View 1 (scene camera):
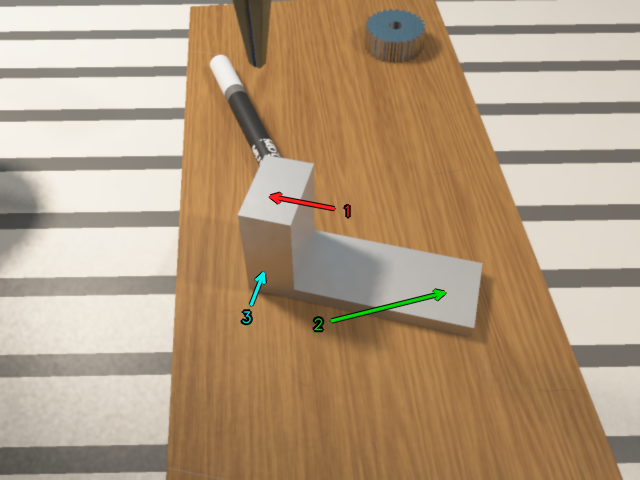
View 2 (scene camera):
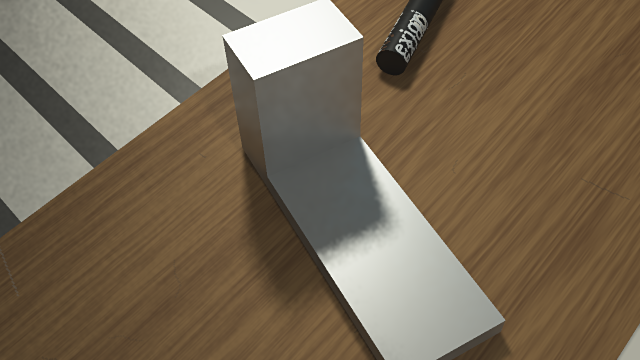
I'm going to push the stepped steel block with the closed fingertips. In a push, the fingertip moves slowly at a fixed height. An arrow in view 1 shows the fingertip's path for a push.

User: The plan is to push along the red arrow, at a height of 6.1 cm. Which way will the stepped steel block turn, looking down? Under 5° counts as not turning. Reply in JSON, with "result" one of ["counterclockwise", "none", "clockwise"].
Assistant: {"result": "none"}
